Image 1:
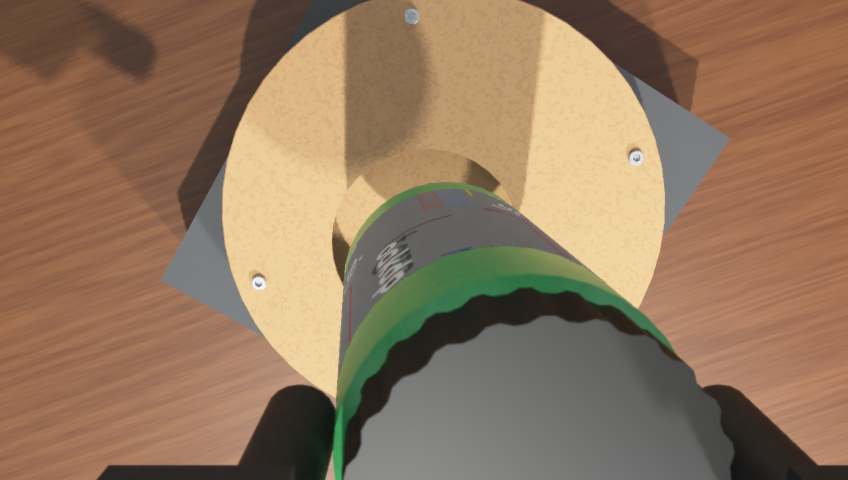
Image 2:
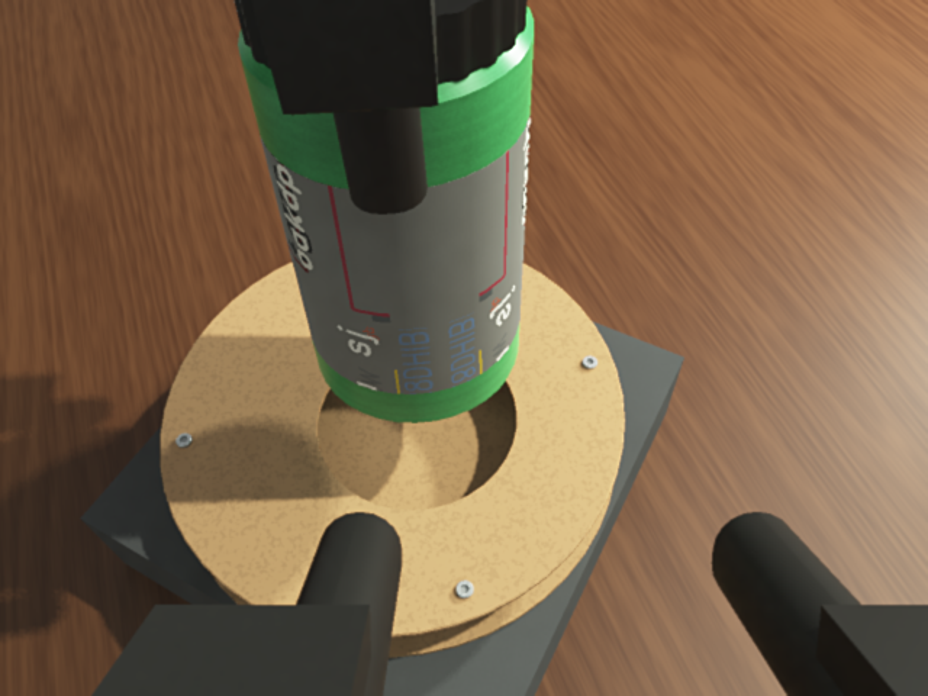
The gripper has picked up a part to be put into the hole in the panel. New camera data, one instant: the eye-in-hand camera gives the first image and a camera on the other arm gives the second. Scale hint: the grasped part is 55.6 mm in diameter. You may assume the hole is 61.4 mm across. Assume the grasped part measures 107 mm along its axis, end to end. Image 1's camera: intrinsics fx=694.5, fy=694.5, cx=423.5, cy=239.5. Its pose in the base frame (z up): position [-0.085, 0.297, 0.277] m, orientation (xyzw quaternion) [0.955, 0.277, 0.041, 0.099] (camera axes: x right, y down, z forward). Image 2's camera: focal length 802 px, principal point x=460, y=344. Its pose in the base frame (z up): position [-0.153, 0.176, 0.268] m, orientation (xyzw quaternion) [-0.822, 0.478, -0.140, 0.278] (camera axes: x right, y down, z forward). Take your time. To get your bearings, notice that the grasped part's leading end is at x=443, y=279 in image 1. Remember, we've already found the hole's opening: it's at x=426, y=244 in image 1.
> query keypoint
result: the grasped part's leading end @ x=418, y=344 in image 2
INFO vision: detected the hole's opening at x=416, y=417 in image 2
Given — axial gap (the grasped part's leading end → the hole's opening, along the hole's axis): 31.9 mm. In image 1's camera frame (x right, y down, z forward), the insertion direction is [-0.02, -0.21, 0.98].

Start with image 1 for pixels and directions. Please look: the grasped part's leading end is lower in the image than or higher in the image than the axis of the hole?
lower
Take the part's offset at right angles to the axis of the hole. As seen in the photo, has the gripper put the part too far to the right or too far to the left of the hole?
It has put it too far to the right.
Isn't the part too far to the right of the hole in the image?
Yes
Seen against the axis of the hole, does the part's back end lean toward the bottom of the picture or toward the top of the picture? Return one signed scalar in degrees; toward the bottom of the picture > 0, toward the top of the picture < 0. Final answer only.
0.8
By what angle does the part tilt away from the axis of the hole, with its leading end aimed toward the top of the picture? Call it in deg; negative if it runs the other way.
0.8
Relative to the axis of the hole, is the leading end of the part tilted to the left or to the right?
left
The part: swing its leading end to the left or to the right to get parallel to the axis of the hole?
right
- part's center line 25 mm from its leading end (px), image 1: x=456, y=307
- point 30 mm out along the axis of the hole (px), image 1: x=429, y=267
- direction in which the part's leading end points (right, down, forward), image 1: [-0.09, -0.23, 0.97]
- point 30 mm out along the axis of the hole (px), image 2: x=408, y=360
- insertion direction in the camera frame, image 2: [0.04, 0.59, 0.81]
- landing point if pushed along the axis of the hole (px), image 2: x=426, y=405
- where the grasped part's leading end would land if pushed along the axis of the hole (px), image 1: x=438, y=252
